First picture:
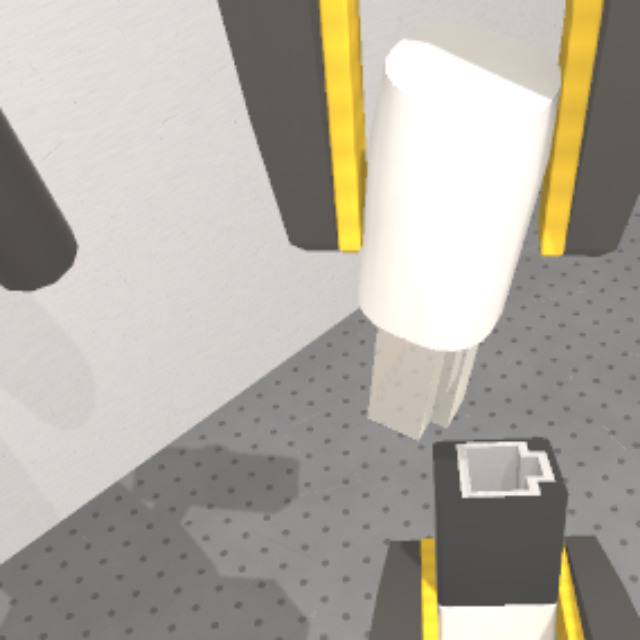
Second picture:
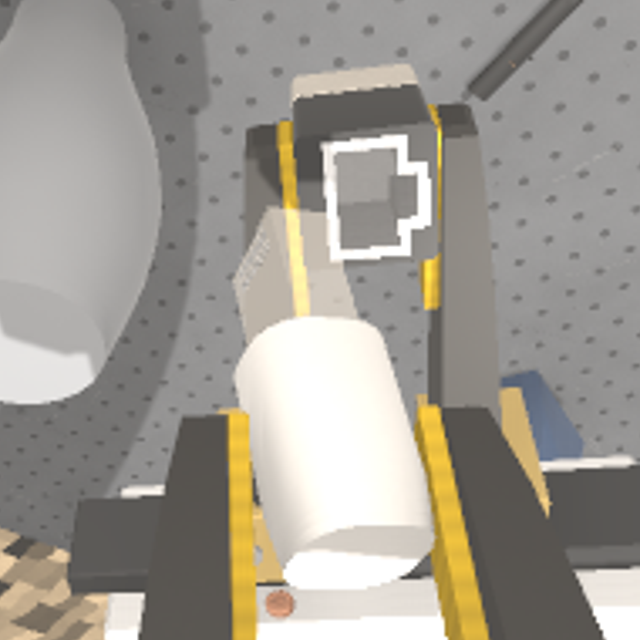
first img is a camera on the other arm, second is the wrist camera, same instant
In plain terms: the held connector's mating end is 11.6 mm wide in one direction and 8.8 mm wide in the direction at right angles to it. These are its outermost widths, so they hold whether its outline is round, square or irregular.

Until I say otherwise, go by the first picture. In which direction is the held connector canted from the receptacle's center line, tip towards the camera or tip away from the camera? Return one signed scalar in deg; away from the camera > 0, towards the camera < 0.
26

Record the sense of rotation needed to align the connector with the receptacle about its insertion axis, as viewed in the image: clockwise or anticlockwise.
anticlockwise

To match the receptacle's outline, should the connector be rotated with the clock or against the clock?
against

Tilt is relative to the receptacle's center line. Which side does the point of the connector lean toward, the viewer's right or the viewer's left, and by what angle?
The viewer's left, 10°

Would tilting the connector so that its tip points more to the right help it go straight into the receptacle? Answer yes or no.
yes

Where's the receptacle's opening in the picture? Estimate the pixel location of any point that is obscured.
[495, 467]

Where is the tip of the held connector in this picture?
[413, 397]

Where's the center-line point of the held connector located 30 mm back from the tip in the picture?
[457, 163]

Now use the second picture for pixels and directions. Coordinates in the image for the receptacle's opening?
[367, 200]

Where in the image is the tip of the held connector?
[278, 246]

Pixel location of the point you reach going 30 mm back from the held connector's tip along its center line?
[340, 485]

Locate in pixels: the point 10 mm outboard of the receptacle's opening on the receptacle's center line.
[373, 233]

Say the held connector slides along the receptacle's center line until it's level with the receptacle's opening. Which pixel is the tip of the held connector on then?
[278, 211]

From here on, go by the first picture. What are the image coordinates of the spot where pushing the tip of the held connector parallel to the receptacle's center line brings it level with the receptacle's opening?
[415, 471]

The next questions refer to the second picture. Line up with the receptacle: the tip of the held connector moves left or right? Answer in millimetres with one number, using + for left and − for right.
-10.2

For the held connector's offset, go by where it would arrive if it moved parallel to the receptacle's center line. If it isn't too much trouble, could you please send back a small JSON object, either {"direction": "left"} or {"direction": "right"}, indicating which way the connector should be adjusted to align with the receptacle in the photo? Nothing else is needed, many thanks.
{"direction": "right"}

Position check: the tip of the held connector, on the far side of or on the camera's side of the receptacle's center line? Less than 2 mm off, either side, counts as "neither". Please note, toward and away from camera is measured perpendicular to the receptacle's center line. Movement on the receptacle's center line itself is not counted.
neither
